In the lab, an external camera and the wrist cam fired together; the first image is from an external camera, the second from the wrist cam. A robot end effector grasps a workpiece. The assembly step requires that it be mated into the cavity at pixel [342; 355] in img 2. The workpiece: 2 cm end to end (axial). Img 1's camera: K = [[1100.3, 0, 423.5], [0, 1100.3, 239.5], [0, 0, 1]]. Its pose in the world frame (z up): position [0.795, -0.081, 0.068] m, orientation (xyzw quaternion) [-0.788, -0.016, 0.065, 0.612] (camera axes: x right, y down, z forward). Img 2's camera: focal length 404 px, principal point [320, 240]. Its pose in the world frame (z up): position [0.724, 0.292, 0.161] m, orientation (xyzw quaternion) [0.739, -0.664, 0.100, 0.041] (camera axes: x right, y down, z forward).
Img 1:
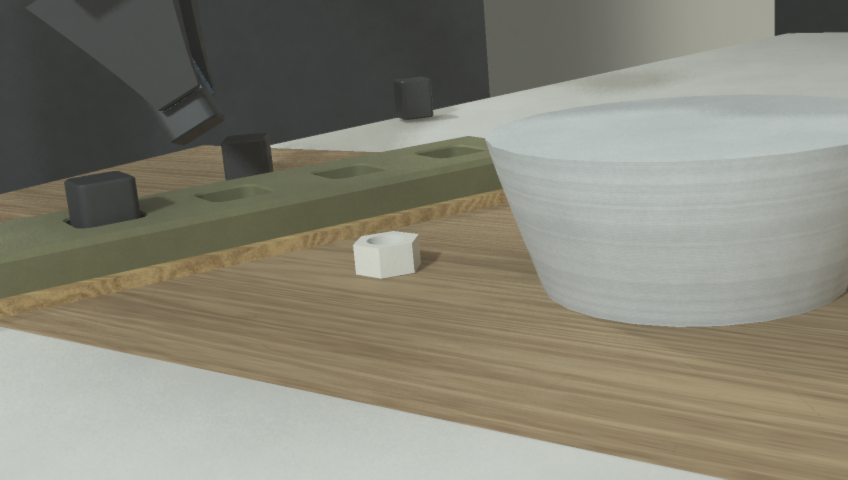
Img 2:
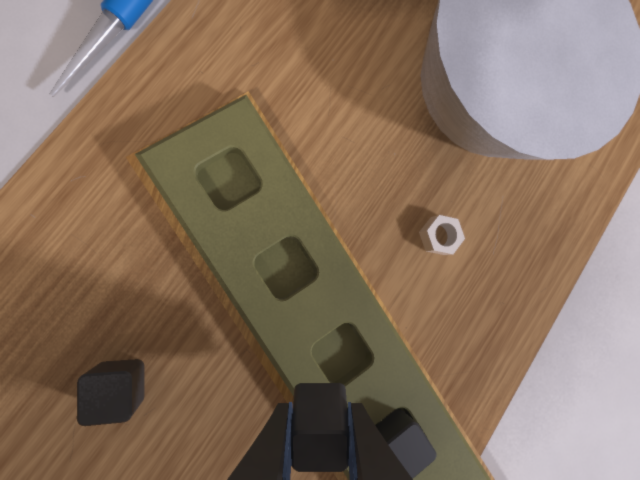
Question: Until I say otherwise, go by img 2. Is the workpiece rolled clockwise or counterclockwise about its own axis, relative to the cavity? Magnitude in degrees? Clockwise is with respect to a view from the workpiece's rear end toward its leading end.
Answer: clockwise, 30.4°
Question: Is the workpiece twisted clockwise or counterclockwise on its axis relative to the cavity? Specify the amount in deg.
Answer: clockwise, 30.4°
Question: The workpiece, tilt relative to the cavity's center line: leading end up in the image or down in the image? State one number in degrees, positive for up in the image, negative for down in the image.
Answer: 27.3
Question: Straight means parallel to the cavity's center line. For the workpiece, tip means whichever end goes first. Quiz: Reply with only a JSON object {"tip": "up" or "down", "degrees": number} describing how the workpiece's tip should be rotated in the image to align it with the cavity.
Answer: {"tip": "down", "degrees": 27.3}
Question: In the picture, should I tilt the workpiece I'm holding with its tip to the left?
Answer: Yes
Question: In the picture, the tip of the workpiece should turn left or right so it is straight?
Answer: left
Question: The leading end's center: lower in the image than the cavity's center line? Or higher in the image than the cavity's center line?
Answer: lower
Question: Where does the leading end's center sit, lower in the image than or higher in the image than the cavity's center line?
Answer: lower
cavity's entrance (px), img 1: [234, 192]
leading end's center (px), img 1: [199, 131]
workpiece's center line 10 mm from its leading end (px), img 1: [183, 104]
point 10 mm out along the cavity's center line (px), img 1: [230, 161]
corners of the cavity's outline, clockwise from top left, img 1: [192, 194], [250, 183], [277, 191], [216, 202]
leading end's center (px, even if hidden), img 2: [319, 401]
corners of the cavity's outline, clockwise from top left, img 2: [307, 348], [349, 318], [376, 360], [335, 391]
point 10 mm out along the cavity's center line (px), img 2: [349, 360]
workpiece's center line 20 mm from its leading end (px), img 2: [319, 452]
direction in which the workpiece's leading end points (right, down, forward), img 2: [0.00, -0.39, 0.92]
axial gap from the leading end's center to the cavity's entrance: 18.3 mm
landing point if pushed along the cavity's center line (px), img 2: [310, 385]
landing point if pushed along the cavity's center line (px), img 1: [207, 187]
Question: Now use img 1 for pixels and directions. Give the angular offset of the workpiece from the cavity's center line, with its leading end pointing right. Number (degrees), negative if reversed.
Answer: 24.3
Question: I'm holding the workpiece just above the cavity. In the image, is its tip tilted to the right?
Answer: Yes
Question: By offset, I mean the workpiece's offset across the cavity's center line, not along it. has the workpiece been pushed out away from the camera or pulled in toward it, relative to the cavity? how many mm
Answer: pushed out away from the camera, 15.0 mm
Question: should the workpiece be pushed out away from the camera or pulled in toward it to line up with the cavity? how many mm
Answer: pulled in toward the camera, 15.0 mm
